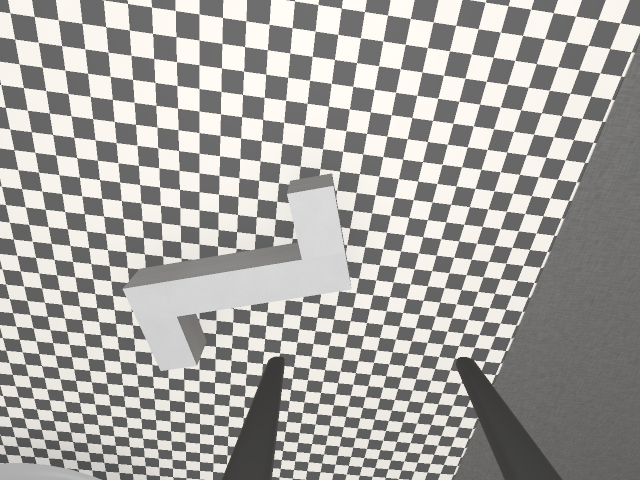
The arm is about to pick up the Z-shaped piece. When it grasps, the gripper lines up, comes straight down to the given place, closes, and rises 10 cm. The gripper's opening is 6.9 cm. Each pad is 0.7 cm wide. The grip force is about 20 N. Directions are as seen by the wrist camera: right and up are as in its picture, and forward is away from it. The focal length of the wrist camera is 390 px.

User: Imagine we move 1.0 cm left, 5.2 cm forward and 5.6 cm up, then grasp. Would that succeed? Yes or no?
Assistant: Yes

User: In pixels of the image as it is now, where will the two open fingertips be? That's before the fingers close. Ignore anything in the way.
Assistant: (274, 227) and (403, 228)

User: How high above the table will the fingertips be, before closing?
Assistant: 1.7 cm
